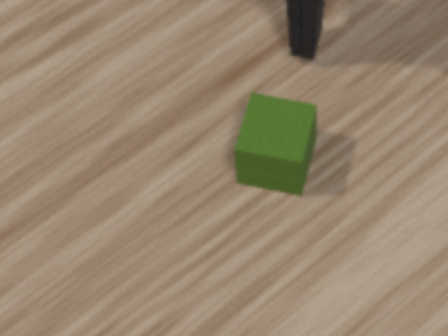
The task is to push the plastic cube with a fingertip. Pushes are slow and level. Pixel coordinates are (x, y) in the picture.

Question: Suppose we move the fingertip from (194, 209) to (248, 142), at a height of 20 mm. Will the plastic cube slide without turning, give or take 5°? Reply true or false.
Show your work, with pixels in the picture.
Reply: In the picture, it goes mostly up.
The center of mass is at (276, 144). Projected to the push's height, it's at (276, 136).
The push's line passes left of the center of mass.
Pushing up, left of the center of mass, turns it clockwise.
Answer: false
